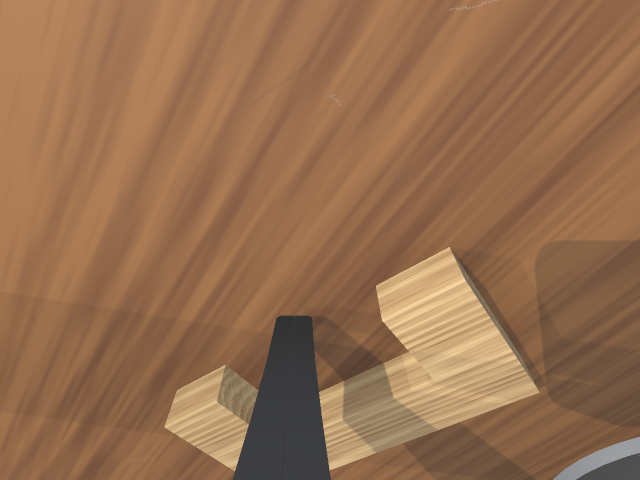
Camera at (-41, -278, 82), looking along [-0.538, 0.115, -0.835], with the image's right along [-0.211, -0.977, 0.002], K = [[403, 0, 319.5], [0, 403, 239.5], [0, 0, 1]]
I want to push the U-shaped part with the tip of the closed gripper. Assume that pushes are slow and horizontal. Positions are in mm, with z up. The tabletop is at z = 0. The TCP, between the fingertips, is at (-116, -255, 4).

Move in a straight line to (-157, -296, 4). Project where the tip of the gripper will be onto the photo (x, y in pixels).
(457, 395)

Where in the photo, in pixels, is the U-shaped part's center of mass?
(352, 399)

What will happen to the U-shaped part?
It slides, and turns clockwise by about 25° (seen from above).
